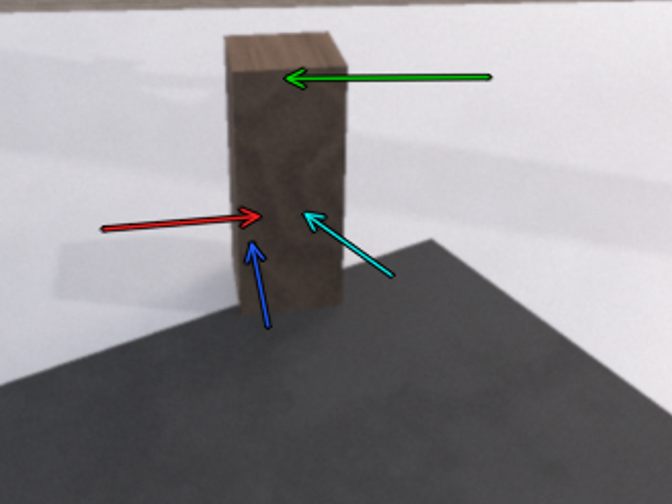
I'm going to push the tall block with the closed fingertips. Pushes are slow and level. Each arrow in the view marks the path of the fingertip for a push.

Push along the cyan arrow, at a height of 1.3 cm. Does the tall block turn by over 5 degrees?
Yes.
